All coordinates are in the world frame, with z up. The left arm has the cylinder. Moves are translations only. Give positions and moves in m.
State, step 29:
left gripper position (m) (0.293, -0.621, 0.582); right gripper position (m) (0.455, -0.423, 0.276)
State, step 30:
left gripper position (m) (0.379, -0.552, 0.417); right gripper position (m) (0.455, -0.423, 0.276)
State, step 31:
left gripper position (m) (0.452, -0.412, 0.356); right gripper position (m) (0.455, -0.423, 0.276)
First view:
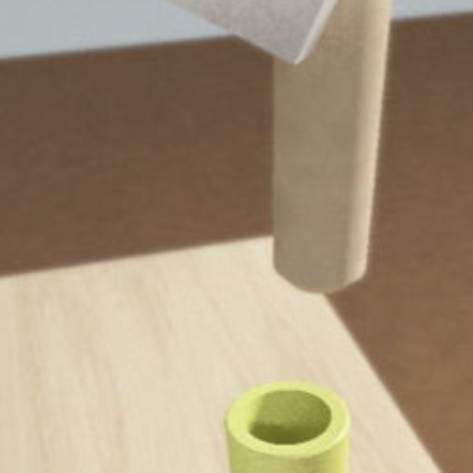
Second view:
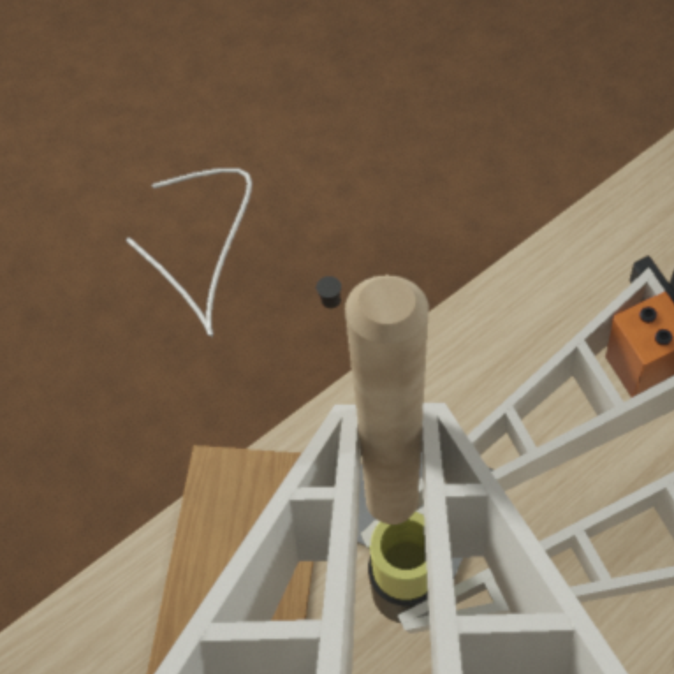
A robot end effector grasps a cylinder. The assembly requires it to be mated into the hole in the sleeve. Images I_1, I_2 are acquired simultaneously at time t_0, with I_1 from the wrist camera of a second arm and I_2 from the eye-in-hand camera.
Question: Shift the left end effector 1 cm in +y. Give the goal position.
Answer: (0.452, -0.402, 0.356)
